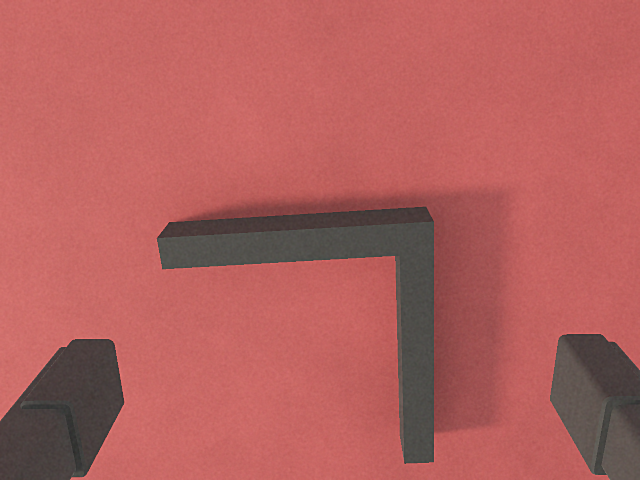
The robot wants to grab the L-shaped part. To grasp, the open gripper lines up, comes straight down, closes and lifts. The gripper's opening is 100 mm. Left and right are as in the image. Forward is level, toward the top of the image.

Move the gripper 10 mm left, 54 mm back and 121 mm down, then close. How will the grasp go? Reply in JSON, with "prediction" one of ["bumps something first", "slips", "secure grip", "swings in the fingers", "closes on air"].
{"prediction": "bumps something first"}

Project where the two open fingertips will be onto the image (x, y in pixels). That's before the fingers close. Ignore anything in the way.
[200, 322] and [418, 320]

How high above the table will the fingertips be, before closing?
9 mm

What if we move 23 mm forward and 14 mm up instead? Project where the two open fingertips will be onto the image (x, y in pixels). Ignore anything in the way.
[83, 314] and [595, 308]

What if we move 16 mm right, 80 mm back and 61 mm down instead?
[243, 462] and [508, 460]

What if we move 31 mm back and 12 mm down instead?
[149, 444] and [519, 442]

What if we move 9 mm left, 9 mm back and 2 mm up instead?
[81, 410] and [510, 407]

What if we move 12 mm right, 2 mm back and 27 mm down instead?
[198, 321] and [561, 317]

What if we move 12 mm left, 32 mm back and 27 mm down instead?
[124, 413] and [463, 410]
